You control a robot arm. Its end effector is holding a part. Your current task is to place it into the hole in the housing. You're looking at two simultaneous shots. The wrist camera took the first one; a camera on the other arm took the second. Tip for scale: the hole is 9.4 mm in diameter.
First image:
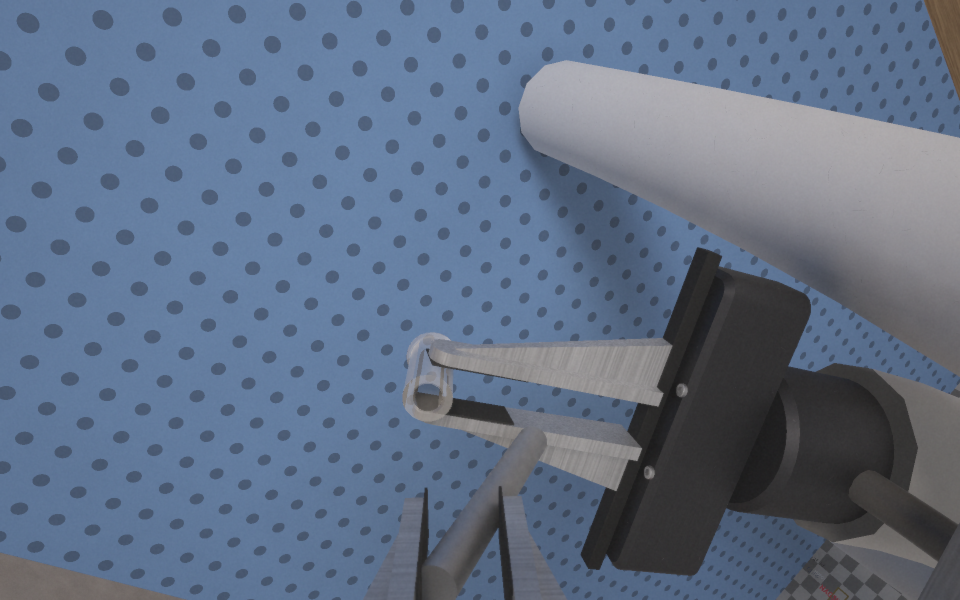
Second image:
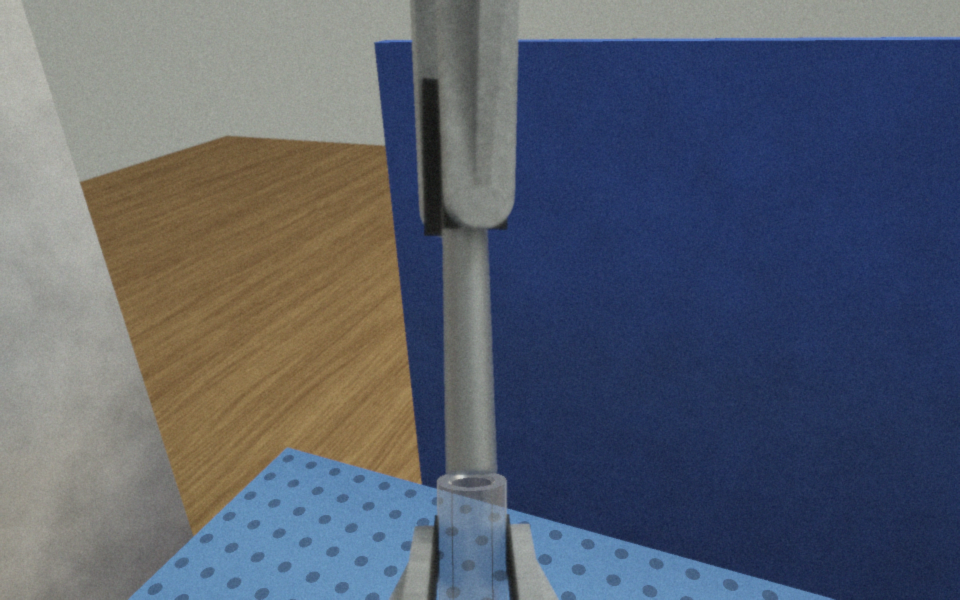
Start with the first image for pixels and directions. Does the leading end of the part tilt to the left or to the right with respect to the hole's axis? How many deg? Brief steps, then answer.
Leading end at [532, 440]
50 mm back along its center line: [480, 519]
If it were straight, that would be at [555, 541]
The difference has a component of 72.9 px to the left
At about 4.28 px/mm, that's 72.9 / 4.28 = 17.0 mm
Its back end leans asin(17.0 / 50) = 20° that way, so its leading end points to the right
So: Right, 20°
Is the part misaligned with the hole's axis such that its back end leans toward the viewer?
Yes
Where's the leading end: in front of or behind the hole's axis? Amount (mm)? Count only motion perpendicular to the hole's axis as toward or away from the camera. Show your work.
The first image: leading end at [532, 440], hole at [427, 398]
The second image: leading end at [471, 472], hole at [471, 480]
Let g be the gap along the axis, d the offset away from the first image's camera, and s the offset to the right in the first image
s ≈ 31.7 mm
In the first image it looks 9.4 mm out along the axis: 0.41 g + 0.9 d - 0.17 s = 9.4
In the second image it looks 1.3 mm out along the axis: 0.96 g - 0.09 d - 0.26 s = 1.3
Solving: g = 11.0 mm, d = 11.4 mm
So: Behind, 11.4 mm
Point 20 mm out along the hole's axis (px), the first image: [424, 426]
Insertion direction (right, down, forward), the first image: [-0.03, -0.27, 0.96]
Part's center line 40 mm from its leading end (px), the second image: [465, 266]
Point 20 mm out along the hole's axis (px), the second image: [470, 393]
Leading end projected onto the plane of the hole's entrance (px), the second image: [472, 534]
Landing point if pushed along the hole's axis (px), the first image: [528, 424]
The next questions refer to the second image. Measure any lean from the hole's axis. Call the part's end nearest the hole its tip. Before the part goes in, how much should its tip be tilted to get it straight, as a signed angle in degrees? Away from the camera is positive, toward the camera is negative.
+21°
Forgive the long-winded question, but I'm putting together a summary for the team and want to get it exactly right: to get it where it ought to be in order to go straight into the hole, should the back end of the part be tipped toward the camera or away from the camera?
Toward
